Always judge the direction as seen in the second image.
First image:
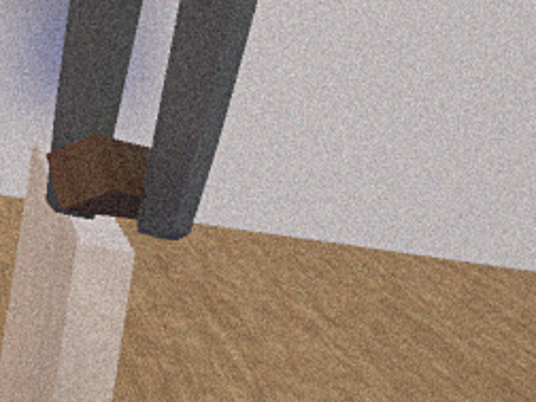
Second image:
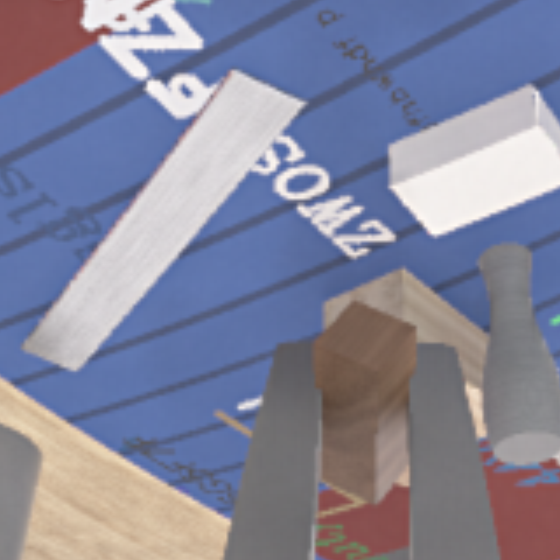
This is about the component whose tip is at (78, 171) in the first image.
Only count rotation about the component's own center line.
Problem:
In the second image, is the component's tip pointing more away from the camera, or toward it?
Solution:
Away

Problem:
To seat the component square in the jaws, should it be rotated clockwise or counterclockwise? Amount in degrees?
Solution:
Counterclockwise, 31.1°

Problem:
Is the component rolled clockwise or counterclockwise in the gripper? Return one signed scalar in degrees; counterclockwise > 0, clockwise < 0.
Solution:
-31.1
